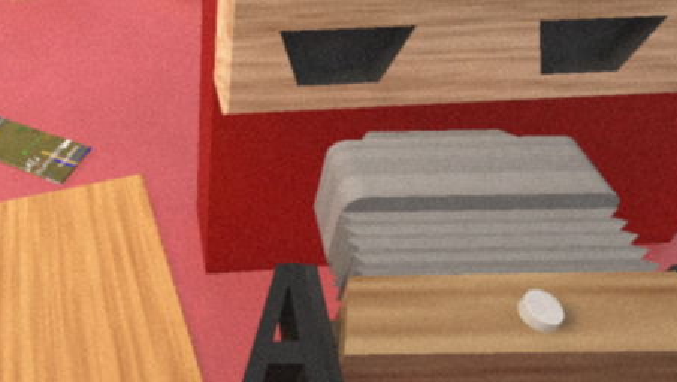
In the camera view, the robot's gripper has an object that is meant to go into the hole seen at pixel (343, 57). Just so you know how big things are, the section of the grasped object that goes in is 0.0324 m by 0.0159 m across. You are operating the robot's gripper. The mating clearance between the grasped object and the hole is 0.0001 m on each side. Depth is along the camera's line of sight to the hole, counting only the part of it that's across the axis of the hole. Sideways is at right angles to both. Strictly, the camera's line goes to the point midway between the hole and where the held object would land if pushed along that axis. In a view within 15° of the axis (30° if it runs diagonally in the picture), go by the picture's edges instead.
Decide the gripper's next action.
Swing the object's back end 7.6 deg to the right and 3.7 deg nearer to the camera, pivoting on its leading end. Move the object 0.0033 m to the left and 0.0130 m nearer to the camera. Then slide it straight in.
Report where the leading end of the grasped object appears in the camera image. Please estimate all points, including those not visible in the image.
[424, 151]
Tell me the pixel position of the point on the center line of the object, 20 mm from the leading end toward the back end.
[466, 240]
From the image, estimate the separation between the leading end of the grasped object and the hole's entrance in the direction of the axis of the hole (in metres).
0.0238
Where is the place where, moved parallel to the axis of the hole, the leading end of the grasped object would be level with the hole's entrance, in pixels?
[378, 84]
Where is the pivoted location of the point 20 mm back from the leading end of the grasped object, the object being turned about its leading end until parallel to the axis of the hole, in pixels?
[478, 231]
